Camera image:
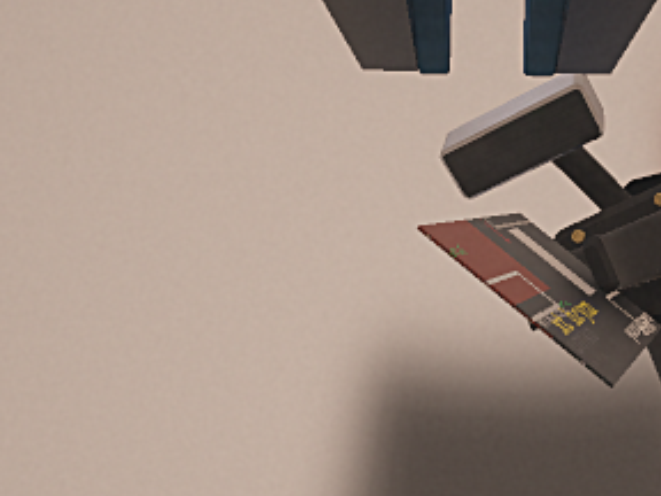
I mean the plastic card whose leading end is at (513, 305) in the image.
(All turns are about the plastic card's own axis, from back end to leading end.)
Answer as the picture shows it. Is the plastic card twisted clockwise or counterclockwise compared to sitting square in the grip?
counterclockwise
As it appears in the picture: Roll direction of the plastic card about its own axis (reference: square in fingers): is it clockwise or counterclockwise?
counterclockwise
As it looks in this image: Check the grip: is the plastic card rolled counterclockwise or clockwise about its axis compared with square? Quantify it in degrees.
28.2° counterclockwise
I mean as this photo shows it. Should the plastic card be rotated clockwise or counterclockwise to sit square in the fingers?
clockwise
